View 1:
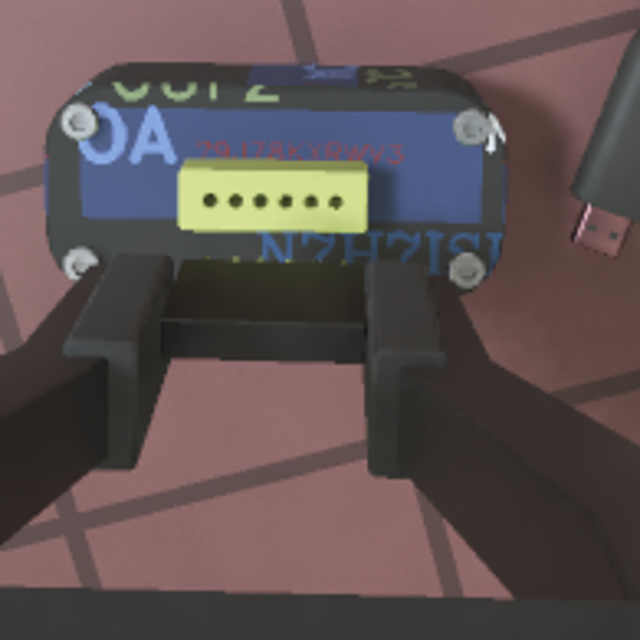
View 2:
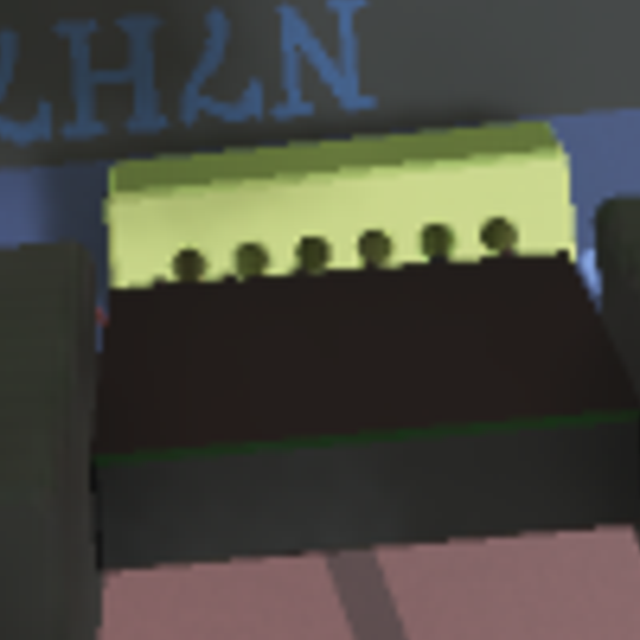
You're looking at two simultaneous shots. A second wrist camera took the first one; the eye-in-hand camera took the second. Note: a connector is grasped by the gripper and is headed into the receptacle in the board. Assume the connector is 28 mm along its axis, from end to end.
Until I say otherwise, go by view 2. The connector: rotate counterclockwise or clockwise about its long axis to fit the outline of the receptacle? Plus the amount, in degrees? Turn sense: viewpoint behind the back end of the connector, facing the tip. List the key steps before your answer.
Across its tip, its midline runs from (151, 291) to (518, 260)
Matched to the receptacle, that would run from (151, 294) to (518, 257)
So it's rolled about 1° clockwise
Answer: 1 deg counterclockwise
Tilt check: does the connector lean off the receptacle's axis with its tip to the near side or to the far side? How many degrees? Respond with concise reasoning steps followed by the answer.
If it were straight, the connector would be seen about 17° from end-on
It's seen about 17° from end-on
Its back end leans 17 - 17 = 0°
Answer: 0 deg
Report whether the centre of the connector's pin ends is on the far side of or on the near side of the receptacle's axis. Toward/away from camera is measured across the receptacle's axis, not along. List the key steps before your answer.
View 2: tip at (335, 275), receptacle at (343, 251)
View 1: tip at (275, 263), receptacle at (273, 202)
Let g be the gap along the axis, d the offset away from view 2's camera, and s the offset to the right in view 2
s ≈ -0.6 mm
In view 2 it looks 1.1 mm out along the axis: 0.28 g + 0.96 d + 0.01 s = 1.1
In view 1 it looks 7.7 mm out along the axis: 0.25 g - 0.93 d + 0.25 s = 7.7
Solving: g = 17.1 mm, d = -3.8 mm
Answer: Near side
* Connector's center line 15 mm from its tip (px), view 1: (269, 301)
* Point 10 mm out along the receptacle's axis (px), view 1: (270, 221)
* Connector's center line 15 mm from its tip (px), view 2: (352, 377)
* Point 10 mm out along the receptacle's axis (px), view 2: (353, 306)
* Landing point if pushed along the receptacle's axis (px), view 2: (320, 186)
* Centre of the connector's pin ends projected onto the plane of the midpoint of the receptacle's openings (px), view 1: (280, 228)
